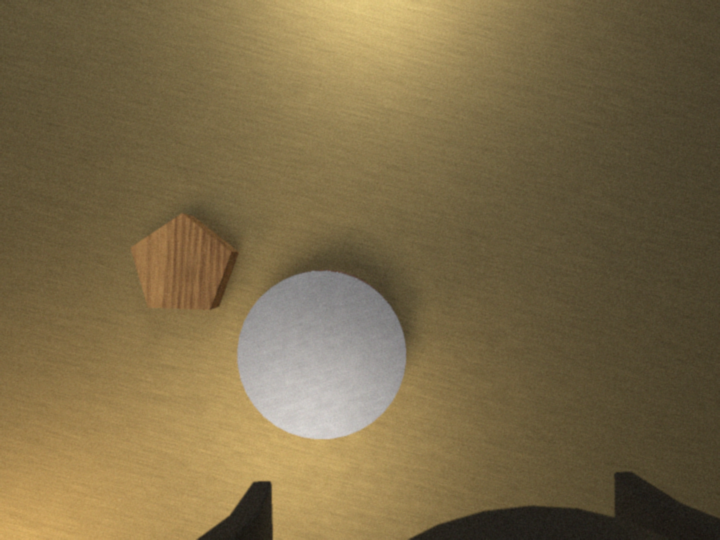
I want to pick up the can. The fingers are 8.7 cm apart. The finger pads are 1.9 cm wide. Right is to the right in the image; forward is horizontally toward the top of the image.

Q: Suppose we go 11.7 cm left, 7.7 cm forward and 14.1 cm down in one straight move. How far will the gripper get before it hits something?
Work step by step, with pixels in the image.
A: Path of the gripper's tip: [444, 514] to [171, 234]
Height above the table: 16.7 cm to 2.5 cm
Nothing is in the way.
Answer: All the way
